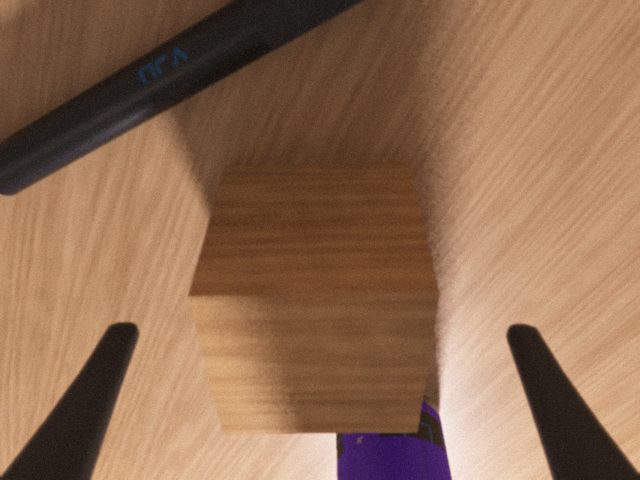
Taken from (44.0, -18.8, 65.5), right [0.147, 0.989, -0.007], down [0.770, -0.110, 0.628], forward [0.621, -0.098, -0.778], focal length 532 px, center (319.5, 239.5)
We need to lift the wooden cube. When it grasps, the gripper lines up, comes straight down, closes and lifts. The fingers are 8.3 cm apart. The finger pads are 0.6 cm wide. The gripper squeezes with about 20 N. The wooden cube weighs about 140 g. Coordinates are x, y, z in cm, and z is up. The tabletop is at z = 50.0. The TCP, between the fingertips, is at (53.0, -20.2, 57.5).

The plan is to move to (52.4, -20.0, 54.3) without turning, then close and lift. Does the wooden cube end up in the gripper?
No

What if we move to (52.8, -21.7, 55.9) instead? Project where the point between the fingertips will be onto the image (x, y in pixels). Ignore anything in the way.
(259, 284)

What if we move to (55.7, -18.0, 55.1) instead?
(412, 322)
